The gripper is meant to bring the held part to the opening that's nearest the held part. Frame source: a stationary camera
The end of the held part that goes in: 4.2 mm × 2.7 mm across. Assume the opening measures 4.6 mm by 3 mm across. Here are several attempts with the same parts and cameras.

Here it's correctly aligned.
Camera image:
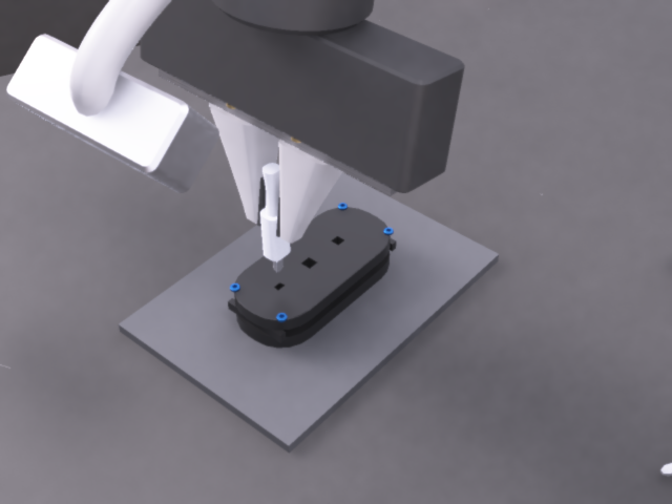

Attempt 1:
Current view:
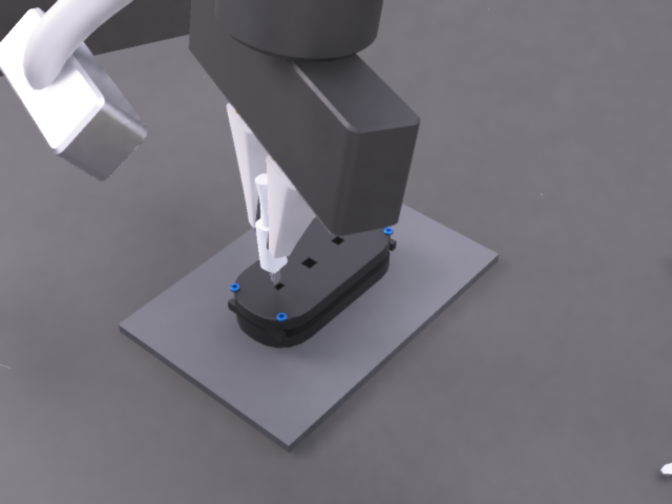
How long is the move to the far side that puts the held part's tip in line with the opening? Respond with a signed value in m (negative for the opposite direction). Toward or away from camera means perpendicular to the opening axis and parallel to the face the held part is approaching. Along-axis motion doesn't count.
+0.0012
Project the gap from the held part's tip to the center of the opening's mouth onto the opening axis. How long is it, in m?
0.0035 m

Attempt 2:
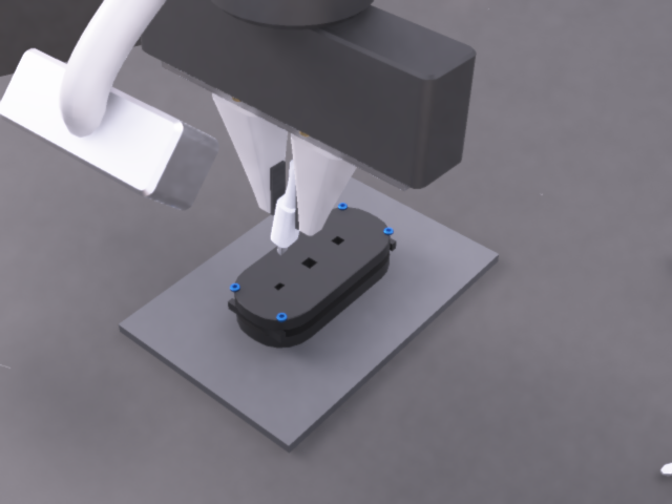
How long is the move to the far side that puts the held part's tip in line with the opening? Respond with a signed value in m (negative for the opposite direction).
+0.0022
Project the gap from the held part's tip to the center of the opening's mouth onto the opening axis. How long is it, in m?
0.0214 m

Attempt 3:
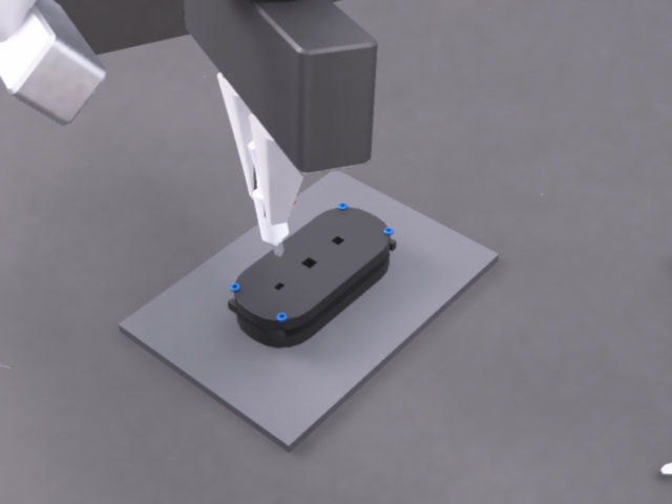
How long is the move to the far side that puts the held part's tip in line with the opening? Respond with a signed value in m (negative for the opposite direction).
-0.0005
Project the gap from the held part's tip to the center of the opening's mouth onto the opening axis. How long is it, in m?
0.0175 m

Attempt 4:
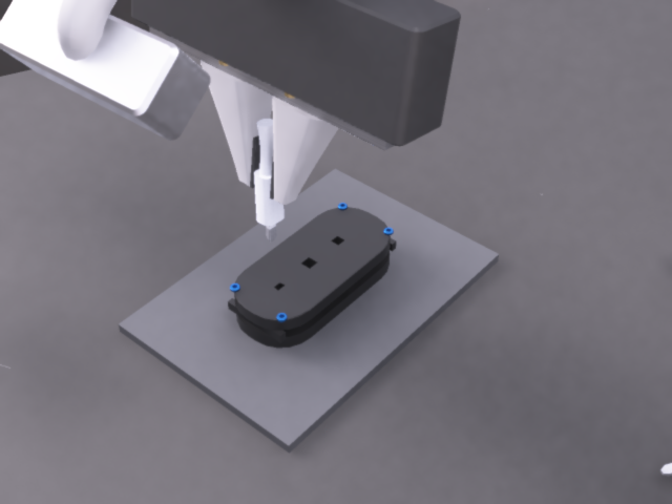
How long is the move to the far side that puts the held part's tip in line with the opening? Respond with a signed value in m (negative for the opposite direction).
-0.0020
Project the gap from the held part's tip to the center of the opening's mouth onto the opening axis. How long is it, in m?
0.0252 m

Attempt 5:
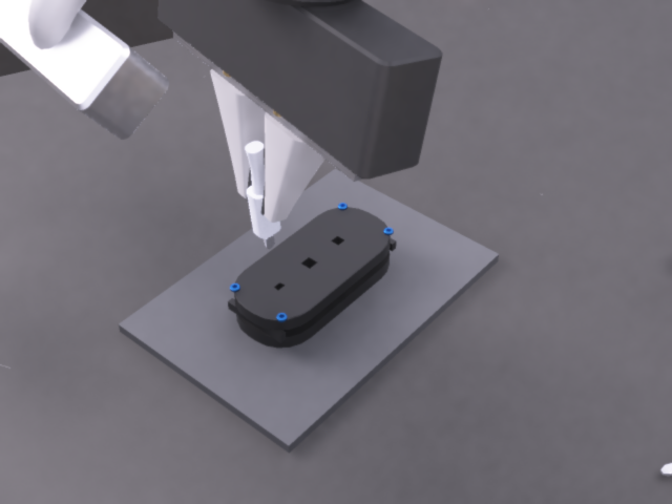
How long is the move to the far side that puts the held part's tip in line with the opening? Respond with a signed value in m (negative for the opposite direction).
-0.0027
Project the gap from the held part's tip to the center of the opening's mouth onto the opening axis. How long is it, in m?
0.0207 m

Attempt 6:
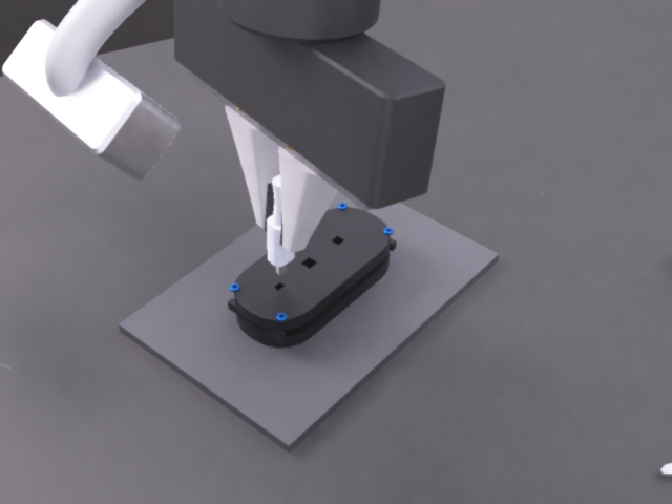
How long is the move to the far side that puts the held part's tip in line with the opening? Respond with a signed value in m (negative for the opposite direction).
-0.0027
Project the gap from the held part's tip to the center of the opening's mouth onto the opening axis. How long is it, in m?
0.0045 m

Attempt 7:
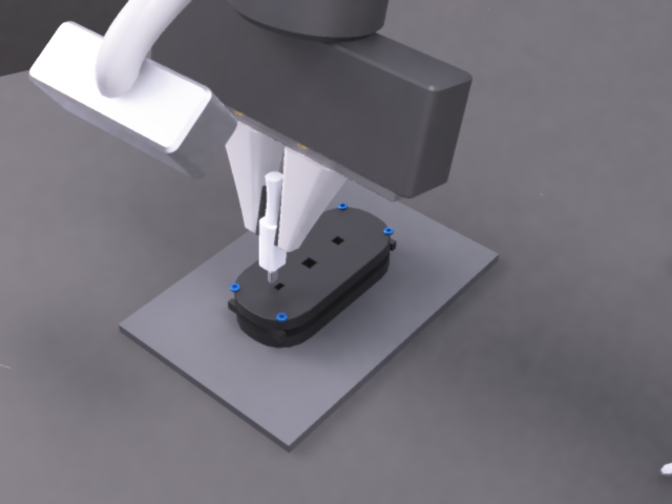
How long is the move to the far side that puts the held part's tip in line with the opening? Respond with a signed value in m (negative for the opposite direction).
-0.0010
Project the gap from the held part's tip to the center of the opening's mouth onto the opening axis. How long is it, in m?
0.0016 m
